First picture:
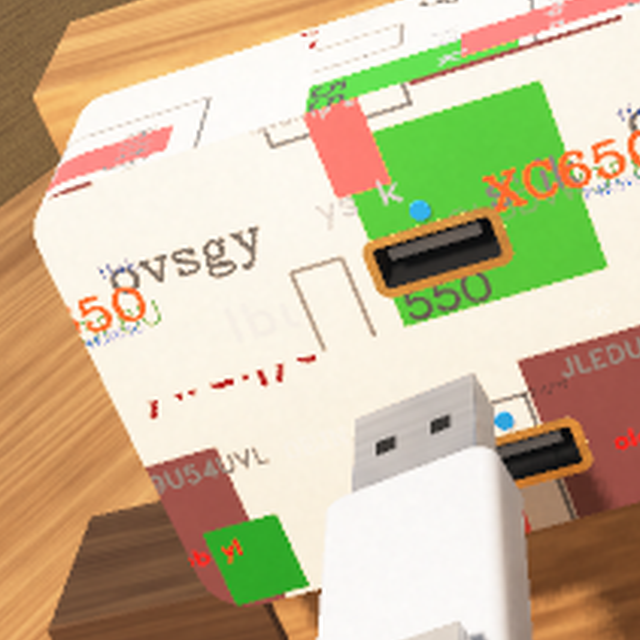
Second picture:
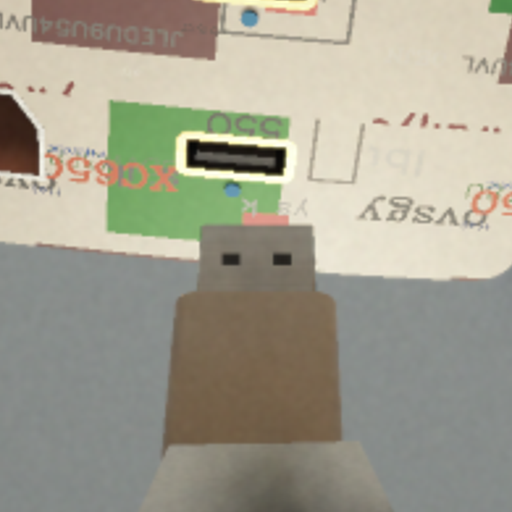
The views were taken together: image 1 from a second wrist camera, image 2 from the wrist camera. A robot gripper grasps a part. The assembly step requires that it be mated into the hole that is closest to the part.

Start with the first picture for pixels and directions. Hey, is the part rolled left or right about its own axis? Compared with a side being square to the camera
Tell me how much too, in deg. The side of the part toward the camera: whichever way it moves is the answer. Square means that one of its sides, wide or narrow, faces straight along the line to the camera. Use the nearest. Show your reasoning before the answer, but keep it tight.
Across its tip, its midline runs from [364, 435] to [484, 388]
Square to the camera, that would run from [357, 412] to [490, 412]
So it's rolled about 26° left
Final answer: Left, 26°
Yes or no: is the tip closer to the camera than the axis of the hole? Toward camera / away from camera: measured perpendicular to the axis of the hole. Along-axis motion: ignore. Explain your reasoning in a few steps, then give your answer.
The first picture: tip at [424, 412], hole at [437, 252]
The second picture: tip at [258, 239], hole at [235, 157]
Let g be the gap along the axis, d the offset away from the first picture's camera, and s the offset to the right in the first picture
s ≈ -0.9 mm
In the first picture it looks 14.2 mm out along the axis: 0.51 g + 0.86 d = 14.2
In the second picture it looks 8.7 mm out along the axis: 0.65 g - 0.7 d - 0.29 s = 8.7
Solving: g = 18.8 mm, d = 5.4 mm
Final answer: No
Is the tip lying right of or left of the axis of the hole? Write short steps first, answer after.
Tip at [424, 412], hole at [437, 252]
Gap along the axis ≈ 18.9 mm
Pushed straight in, it lands at [427, 300]
Its miss has a component of 9.3 px left
Scale that way ≈ 10.04 px/mm
Offset = 9.3 / 10.04 = 0.9 mm
Final answer: Left
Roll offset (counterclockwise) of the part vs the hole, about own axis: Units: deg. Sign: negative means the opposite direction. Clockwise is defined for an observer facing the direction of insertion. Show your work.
Across its tip, its midline runs from [364, 435] to [484, 388]
Matched to the hole, that would run from [362, 430] to [487, 394]
So it's rolled about 6° counterclockwise
Final answer: 6
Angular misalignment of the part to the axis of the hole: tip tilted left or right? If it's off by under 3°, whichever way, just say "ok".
ok
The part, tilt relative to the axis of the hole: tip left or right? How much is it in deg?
Left, 1°
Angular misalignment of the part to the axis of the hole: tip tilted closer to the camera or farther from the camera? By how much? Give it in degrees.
Closer, 3°
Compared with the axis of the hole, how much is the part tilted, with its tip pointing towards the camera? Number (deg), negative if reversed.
3
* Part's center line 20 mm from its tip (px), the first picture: [424, 570]
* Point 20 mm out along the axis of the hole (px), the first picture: [435, 368]
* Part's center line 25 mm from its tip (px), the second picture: [254, 412]
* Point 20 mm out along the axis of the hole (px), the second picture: [229, 275]
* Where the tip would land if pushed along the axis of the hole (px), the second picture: [261, 129]
